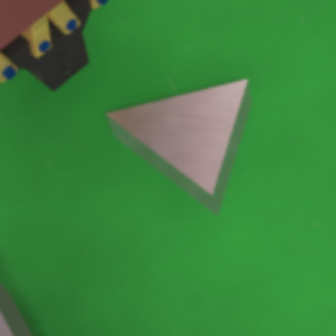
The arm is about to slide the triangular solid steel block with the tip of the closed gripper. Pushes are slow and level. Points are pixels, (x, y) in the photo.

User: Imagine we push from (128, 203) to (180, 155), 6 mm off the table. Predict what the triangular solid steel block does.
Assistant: It slides along with almost no turn.
